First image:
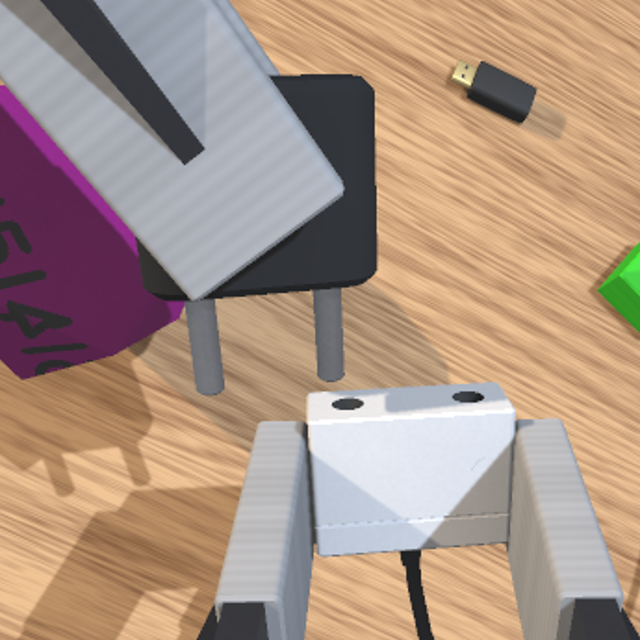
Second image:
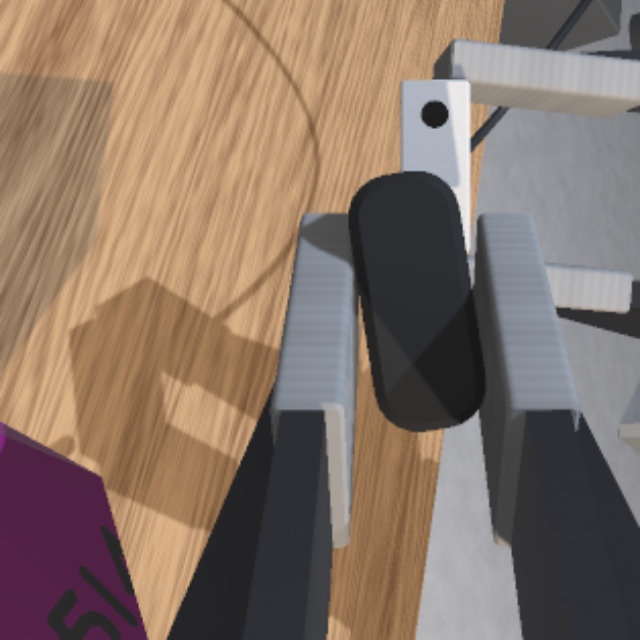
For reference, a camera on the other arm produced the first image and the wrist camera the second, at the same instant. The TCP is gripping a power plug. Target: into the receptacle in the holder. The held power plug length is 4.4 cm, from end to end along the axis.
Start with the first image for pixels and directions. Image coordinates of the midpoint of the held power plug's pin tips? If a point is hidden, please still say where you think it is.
(272, 384)

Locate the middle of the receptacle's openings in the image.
(408, 400)

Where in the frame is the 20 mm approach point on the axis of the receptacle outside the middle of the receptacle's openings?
(406, 274)

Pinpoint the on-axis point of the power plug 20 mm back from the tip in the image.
(261, 260)

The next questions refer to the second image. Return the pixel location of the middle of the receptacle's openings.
(434, 166)

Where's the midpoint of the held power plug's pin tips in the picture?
(410, 283)

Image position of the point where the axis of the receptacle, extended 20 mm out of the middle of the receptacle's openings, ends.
(433, 157)

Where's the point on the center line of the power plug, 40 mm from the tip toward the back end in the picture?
(416, 299)

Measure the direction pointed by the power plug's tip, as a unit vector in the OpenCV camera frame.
[0.00, 0.01, 1.00]

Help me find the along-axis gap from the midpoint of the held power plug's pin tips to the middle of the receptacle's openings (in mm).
2.3 mm

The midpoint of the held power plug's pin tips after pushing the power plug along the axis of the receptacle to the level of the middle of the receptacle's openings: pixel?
(410, 282)

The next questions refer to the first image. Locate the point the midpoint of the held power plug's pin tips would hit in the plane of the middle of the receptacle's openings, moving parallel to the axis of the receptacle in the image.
(273, 398)

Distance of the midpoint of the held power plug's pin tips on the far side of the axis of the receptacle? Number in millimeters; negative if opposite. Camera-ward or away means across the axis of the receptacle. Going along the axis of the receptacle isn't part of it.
3.9

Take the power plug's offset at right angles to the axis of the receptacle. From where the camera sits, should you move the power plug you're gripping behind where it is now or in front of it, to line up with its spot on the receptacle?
In front

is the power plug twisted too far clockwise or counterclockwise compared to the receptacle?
counterclockwise

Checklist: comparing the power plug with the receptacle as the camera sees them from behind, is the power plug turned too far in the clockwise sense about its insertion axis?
No

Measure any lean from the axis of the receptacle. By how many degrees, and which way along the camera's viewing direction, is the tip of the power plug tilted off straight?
3.5° away from the camera

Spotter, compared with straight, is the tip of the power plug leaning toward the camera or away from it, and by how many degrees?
Away from the camera, 3.5°

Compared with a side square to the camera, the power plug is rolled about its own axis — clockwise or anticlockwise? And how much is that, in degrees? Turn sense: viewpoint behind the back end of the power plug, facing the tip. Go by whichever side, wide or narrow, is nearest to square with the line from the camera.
anticlockwise, 5.2°

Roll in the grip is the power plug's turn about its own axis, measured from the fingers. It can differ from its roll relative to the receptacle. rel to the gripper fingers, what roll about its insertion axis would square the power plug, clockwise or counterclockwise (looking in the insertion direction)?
clockwise

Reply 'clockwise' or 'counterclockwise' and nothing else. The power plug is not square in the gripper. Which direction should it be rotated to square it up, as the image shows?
clockwise

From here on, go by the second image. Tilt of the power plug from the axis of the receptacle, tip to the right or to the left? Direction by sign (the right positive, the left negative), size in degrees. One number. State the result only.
-3.5

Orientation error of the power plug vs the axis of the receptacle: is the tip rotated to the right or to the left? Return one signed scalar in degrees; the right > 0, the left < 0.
-3.5
